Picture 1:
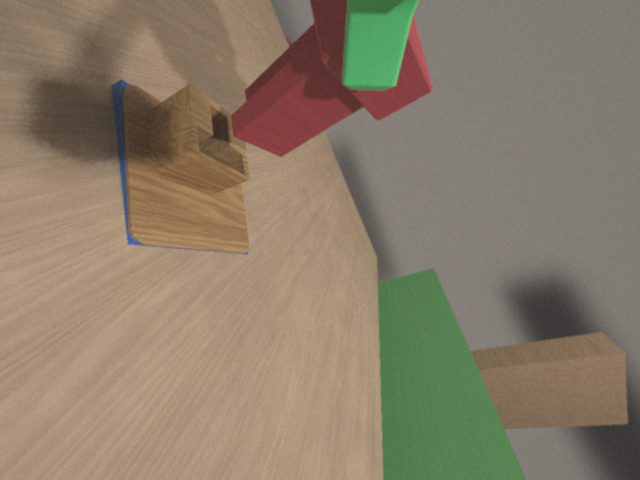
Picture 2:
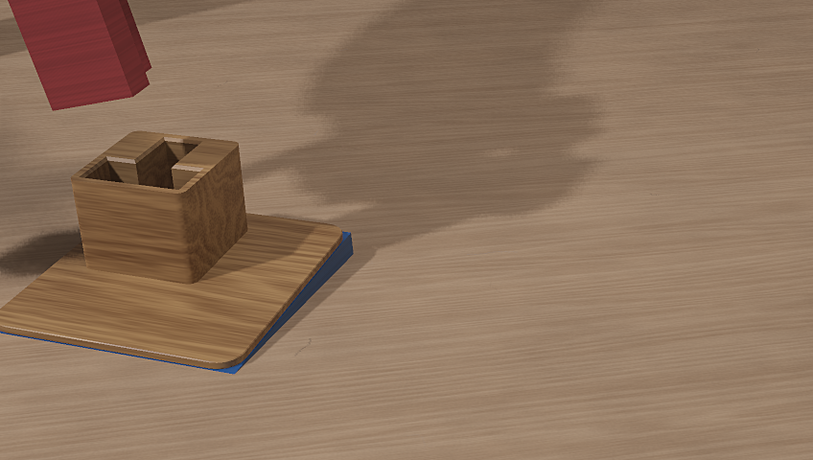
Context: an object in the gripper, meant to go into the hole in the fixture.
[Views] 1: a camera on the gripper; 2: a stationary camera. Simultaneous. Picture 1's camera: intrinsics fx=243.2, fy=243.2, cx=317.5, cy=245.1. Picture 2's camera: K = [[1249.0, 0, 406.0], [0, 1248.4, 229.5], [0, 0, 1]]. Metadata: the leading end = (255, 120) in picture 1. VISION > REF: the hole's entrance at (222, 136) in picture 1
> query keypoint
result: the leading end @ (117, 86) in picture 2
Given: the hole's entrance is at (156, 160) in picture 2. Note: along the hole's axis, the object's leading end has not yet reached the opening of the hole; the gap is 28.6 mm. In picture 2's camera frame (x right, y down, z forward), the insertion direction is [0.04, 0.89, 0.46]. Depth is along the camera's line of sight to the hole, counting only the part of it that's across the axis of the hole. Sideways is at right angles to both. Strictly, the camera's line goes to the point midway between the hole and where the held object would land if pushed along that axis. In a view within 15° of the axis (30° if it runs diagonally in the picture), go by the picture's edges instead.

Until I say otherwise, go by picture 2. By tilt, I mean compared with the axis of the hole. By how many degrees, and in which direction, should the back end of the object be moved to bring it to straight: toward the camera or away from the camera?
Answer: 7.3°, toward the camera
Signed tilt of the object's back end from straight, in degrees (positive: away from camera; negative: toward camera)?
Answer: +7.3°
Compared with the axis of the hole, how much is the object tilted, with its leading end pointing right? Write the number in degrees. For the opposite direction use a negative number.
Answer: +11.8
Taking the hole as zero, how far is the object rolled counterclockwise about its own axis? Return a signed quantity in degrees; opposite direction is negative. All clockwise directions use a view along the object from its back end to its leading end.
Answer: +1.1
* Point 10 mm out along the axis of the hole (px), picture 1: (235, 130)
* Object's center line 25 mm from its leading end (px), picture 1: (289, 93)
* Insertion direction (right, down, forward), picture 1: [-0.90, 0.22, 0.37]
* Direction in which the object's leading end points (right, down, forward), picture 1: [-0.78, 0.22, 0.58]
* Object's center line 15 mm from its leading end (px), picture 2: (100, 43)
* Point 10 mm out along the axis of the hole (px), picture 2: (152, 133)
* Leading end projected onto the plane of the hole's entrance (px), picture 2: (129, 166)
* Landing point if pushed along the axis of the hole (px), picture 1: (215, 141)
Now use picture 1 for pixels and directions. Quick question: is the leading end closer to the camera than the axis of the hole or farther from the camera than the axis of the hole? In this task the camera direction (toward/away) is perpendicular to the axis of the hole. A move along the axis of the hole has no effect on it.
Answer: Closer
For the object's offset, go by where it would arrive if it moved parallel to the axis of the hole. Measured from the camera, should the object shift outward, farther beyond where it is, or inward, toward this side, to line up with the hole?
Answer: Outward
